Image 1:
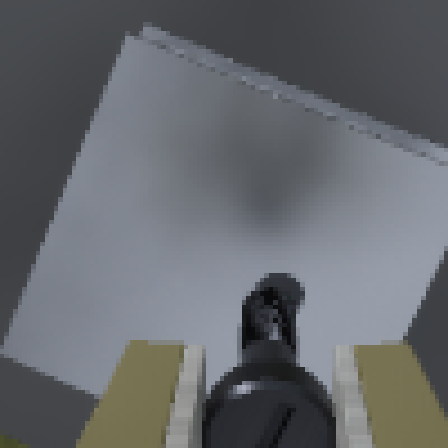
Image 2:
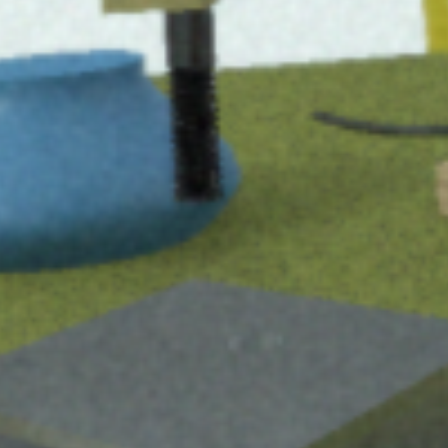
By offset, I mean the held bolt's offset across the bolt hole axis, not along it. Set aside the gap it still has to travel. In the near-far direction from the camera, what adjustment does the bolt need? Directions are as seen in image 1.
Move it farther from the camera.

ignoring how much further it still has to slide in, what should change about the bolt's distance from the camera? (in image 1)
make it farther

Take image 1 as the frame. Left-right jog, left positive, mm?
-1.6 mm

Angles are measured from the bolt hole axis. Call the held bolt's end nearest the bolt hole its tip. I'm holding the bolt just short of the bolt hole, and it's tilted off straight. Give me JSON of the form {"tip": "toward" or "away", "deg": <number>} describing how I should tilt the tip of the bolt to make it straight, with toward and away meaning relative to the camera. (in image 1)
{"tip": "away", "deg": 2}

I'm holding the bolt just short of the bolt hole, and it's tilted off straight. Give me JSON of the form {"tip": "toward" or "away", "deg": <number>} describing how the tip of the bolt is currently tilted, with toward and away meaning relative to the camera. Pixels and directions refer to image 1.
{"tip": "toward", "deg": 2}
